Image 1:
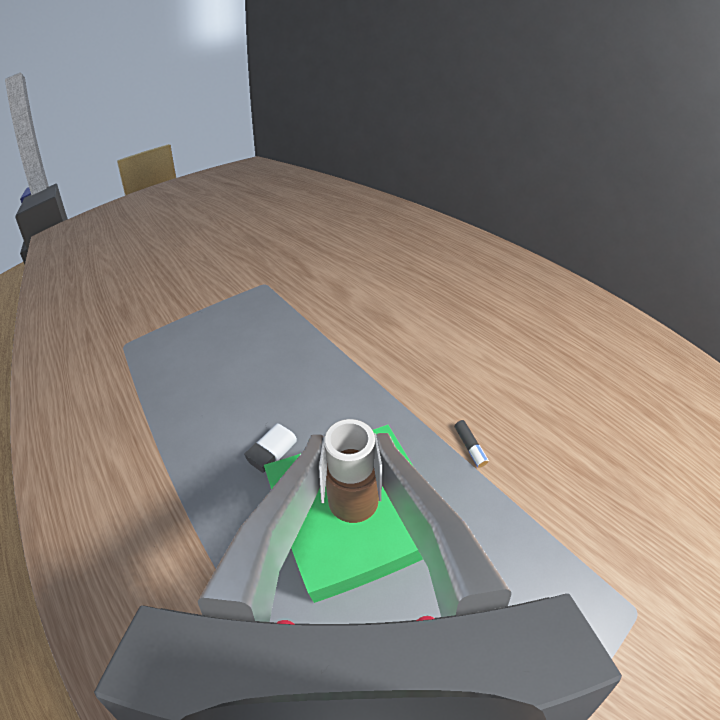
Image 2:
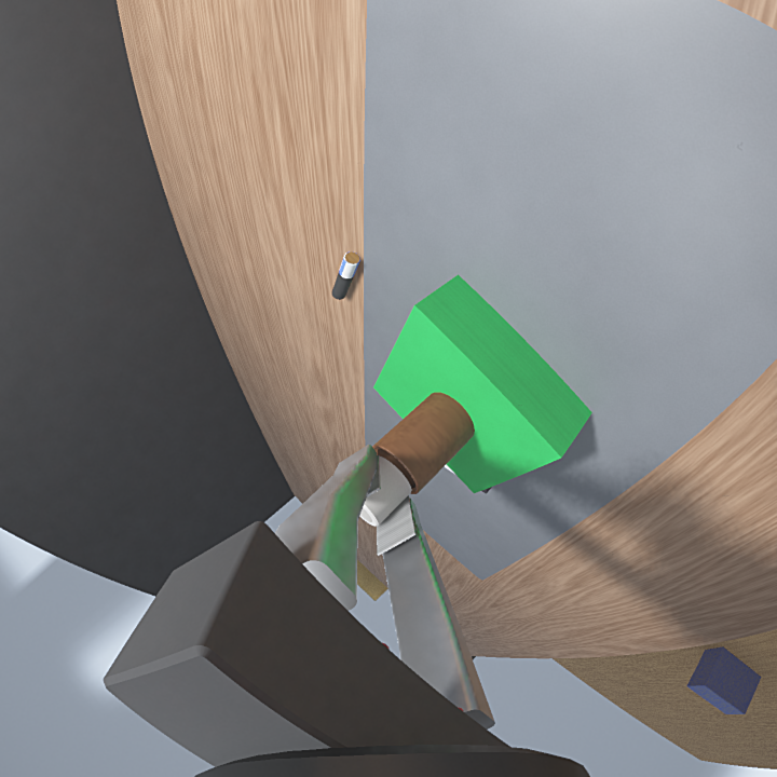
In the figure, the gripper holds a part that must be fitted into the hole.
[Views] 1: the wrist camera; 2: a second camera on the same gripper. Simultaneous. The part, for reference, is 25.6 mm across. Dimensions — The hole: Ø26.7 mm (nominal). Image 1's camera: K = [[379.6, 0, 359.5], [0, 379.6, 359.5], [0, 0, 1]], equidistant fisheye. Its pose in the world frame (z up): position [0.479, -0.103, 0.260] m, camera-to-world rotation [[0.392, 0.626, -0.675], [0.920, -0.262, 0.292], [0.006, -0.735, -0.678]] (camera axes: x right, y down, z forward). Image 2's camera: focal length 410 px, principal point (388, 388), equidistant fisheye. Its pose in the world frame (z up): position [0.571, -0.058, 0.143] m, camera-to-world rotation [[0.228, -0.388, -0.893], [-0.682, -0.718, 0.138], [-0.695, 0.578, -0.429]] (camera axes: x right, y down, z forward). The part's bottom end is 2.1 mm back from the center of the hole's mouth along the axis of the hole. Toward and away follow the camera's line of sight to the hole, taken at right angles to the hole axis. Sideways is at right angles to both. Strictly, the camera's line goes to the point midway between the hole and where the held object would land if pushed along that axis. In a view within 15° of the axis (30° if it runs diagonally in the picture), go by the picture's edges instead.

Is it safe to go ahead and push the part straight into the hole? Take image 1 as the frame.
No. Move the part 1.0 mm right. Then guide it straight in.
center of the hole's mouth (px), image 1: (352, 465)
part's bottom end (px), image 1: (350, 463)
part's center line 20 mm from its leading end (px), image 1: (349, 443)
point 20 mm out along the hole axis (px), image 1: (352, 445)
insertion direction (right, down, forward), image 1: [-0.01, 0.73, 0.68]
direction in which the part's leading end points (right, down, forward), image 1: [0.01, 0.73, 0.69]
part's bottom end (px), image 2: (392, 474)
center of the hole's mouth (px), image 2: (394, 470)
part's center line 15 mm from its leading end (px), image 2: (371, 495)
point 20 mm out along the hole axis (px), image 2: (365, 497)
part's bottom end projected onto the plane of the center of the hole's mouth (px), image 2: (395, 472)
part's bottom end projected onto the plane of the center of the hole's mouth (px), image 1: (350, 465)
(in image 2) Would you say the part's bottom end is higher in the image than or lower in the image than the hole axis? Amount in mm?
lower, 0.9 mm
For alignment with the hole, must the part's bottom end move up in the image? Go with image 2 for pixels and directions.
yes
